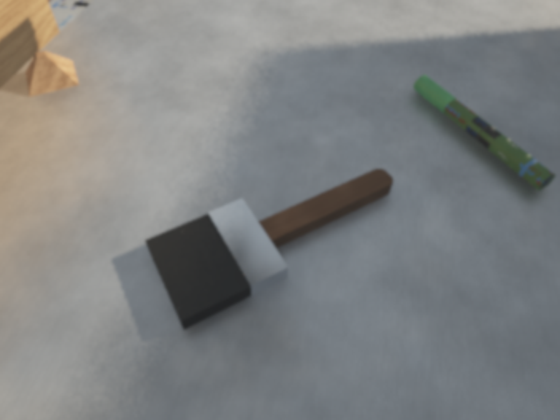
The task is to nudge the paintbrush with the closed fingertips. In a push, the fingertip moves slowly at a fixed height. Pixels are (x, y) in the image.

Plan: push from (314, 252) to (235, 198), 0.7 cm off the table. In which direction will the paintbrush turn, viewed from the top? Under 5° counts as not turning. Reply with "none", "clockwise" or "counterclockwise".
counterclockwise
